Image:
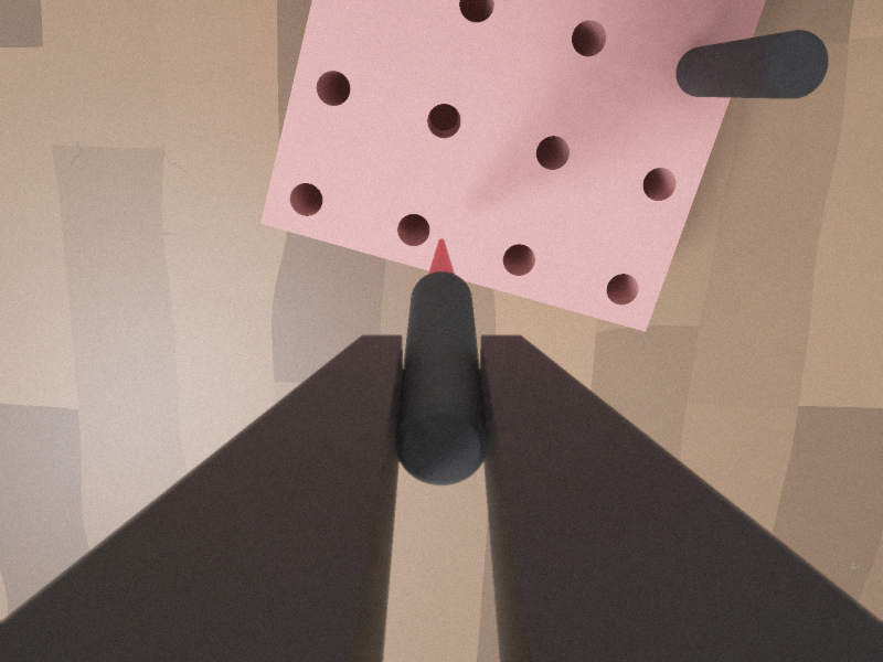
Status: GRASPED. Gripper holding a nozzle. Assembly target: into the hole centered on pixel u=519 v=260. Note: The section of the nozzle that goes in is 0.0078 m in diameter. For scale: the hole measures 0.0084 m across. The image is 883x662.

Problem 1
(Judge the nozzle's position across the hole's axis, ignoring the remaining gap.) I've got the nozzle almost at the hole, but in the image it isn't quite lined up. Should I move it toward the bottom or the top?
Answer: bottom

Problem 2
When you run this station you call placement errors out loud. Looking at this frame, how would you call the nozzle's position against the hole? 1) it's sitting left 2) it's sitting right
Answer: 1

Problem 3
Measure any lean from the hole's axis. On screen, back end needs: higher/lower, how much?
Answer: Higher, 5°
